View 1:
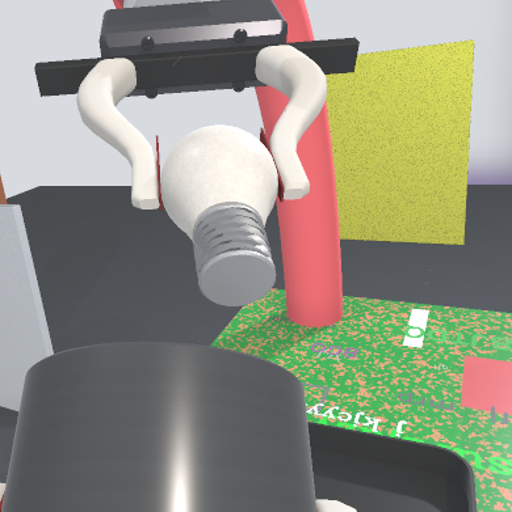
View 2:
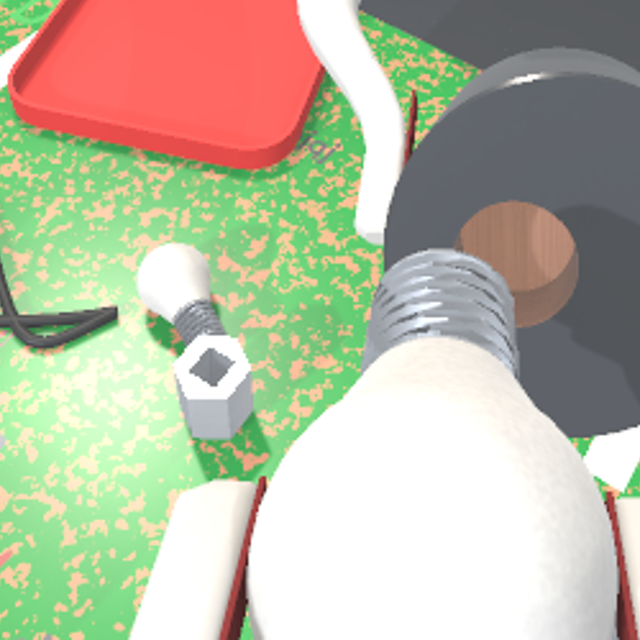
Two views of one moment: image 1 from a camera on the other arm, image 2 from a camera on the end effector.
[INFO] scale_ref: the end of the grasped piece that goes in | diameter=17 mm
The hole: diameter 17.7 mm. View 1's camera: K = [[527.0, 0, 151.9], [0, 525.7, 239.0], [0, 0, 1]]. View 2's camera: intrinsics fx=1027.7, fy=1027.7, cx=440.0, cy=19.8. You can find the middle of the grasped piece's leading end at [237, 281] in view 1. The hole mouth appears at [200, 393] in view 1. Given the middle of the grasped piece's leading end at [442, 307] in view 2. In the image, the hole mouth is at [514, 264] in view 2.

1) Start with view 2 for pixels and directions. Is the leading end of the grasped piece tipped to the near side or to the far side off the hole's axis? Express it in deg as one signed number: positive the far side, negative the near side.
-16
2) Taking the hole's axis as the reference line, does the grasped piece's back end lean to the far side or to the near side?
Far side
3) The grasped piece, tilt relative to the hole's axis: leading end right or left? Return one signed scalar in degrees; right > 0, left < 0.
-7
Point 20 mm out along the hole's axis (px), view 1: [200, 298]
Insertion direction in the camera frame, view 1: [-0.05, 0.85, -0.53]
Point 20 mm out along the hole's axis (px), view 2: [509, 310]
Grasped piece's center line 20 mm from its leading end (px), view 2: [437, 429]
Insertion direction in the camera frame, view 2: [0.10, -0.04, 0.99]
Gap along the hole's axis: 23.5 mm
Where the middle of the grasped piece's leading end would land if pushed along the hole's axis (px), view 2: [459, 254]
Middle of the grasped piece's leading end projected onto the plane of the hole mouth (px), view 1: [242, 393]
